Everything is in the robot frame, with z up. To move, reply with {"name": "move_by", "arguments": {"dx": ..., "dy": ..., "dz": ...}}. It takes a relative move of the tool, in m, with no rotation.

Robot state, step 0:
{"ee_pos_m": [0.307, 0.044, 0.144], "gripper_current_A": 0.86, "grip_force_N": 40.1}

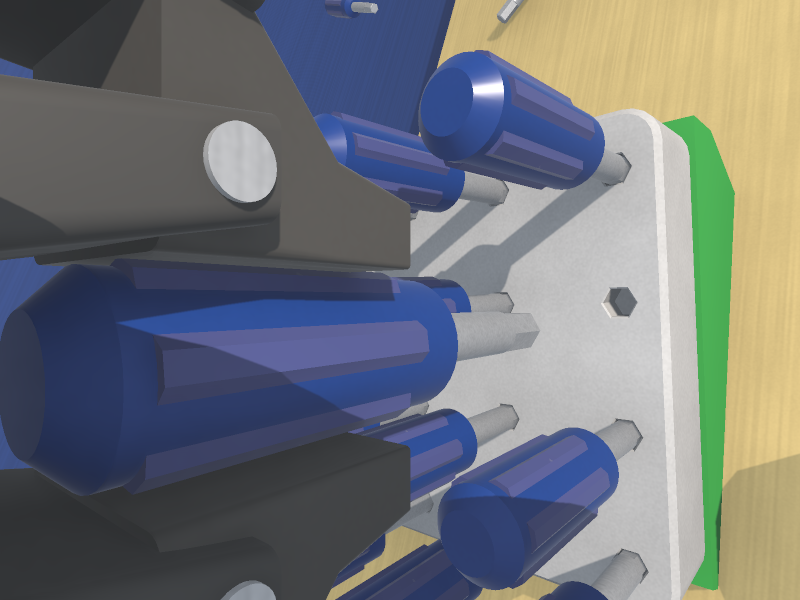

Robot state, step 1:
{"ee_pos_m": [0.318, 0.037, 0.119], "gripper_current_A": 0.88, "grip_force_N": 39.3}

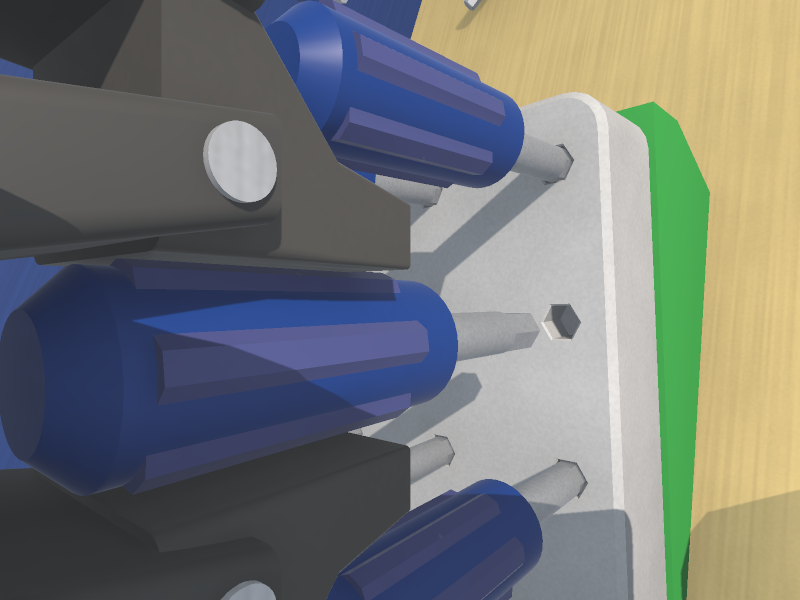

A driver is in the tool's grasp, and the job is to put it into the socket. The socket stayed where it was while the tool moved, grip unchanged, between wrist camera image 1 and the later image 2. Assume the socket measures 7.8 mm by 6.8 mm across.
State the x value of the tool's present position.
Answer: 0.318 m
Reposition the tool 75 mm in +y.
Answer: {"name": "move_by", "arguments": {"dx": 0.000, "dy": 0.075, "dz": 0.000}}
